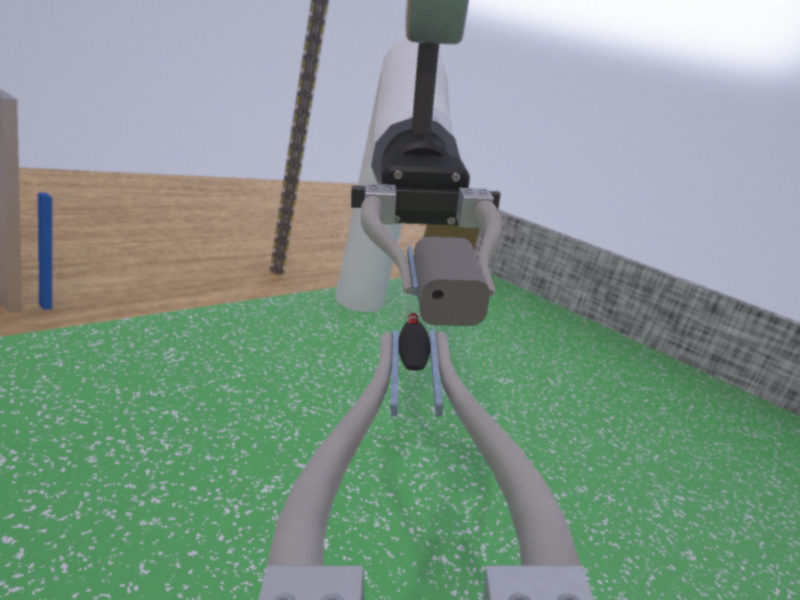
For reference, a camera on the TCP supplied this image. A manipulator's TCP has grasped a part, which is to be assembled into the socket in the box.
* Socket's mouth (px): (437, 295)
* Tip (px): (413, 317)
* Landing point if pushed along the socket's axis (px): (411, 304)
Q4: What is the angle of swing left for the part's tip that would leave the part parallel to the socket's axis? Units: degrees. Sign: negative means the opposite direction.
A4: 2
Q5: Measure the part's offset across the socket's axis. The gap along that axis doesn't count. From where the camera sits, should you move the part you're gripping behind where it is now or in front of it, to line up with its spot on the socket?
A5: In front
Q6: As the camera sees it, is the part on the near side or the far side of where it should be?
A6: the far side
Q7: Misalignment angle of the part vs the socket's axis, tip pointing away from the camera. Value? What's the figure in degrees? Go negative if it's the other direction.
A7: 3
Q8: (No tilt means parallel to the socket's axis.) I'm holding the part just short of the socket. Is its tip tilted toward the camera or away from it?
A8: Away from the camera.
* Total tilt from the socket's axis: 4°
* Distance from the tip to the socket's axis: 11 mm
